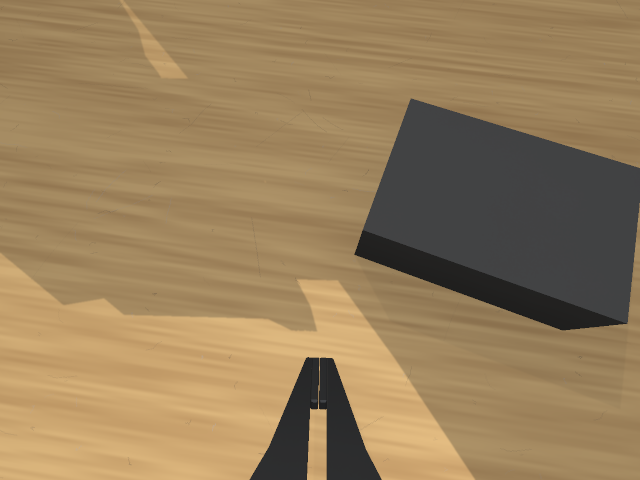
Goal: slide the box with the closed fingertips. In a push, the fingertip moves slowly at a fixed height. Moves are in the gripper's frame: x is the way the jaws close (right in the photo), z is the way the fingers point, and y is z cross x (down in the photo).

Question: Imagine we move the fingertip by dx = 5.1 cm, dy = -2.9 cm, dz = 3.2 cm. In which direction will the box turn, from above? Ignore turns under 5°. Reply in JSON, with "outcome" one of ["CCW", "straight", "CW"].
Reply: {"outcome": "straight"}

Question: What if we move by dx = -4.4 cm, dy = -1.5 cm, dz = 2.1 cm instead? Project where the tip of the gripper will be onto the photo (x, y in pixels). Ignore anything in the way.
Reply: (203, 283)
